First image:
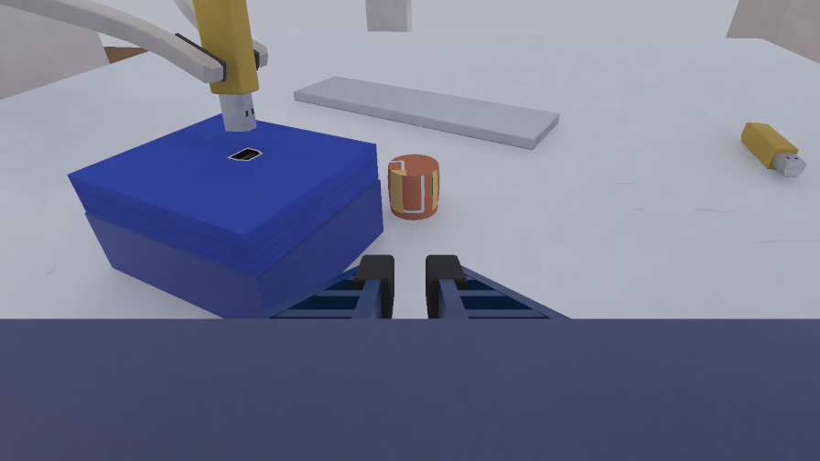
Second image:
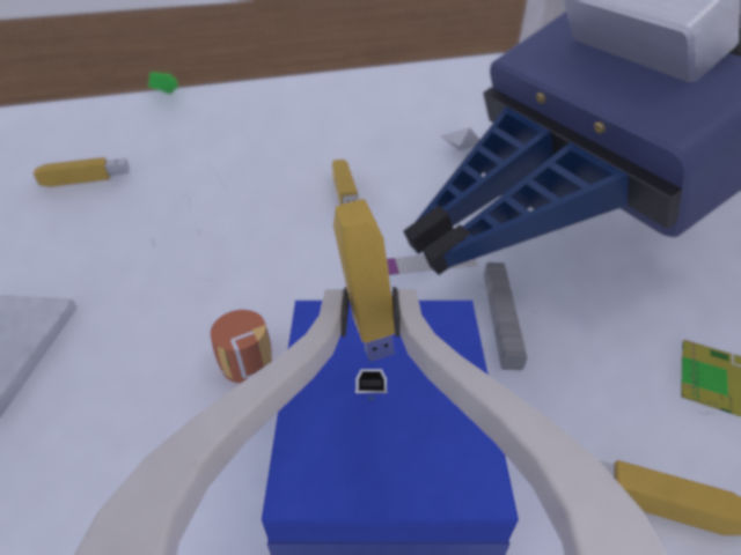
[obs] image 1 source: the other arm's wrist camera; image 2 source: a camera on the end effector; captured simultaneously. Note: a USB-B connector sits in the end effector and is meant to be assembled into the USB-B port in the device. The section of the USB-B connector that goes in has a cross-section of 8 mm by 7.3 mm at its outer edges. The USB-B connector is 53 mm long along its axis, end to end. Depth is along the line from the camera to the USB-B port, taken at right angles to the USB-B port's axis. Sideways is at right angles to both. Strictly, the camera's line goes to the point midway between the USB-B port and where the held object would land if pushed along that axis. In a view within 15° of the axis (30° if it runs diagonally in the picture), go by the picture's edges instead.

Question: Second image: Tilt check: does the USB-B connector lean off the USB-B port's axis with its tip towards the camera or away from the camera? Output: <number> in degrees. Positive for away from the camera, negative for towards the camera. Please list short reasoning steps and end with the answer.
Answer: If it were straight, the USB-B connector would be seen about 40° from end-on
It's seen about 37° from end-on
Its back end leans 40 - 37 = 3° towards the camera, so its tip points away from the camera
So: 3
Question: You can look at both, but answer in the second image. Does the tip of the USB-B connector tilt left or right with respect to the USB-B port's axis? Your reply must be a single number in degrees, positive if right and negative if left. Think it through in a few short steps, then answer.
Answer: Tip at [378, 349]
50 mm back along its center line: [356, 222]
If it were straight, that would be at [381, 215]
The difference has a component of 24.8 px left
At about 4.2 px/mm, that's 24.8 / 4.2 = 5.9 mm
Its back end leans asin(5.9 / 50) = 7° that way, so its tip points right
So: 7
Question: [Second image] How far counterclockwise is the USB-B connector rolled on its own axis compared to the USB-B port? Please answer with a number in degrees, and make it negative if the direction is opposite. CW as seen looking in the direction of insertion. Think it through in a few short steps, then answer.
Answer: Across its tip, its midline runs from [366, 353] to [391, 345]
Matched to the USB-B port, that would run from [365, 350] to [391, 348]
So it's rolled about 16° counterclockwise
So: 16
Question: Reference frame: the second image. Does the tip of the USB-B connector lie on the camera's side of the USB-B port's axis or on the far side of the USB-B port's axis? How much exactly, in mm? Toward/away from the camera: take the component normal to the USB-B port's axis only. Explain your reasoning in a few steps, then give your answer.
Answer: The second image: tip at [378, 349], USB-B port at [371, 381]
The first image: tip at [242, 129], USB-B port at [246, 154]
Let g be the gap along the axis, d the offset away from the second image's camera, and s the offset to the right in the second image
s ≈ 2.2 mm
In the second image it looks 9.5 mm out along the axis: 0.59 g + 0.81 d - 0.01 s = 9.5
In the first image it looks 8.3 mm out along the axis: 0.92 g - 0.3 d - 0.24 s = 8.3
Solving: g = 10.9 mm, d = 3.9 mm
So: Far side, 3.9 mm
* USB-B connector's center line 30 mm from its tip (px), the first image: [224, 29]
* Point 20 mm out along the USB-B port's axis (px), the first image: [232, 98]
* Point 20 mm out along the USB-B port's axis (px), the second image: [371, 339]
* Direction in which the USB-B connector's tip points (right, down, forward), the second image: [0.12, 0.70, 0.70]
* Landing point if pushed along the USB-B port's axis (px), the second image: [378, 371]
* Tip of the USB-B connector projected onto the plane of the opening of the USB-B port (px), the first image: [249, 159]
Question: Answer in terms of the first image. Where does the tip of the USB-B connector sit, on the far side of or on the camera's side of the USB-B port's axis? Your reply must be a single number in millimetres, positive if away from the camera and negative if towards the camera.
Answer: -4.4
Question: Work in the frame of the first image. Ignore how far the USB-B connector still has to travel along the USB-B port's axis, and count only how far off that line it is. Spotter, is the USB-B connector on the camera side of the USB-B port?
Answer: Yes
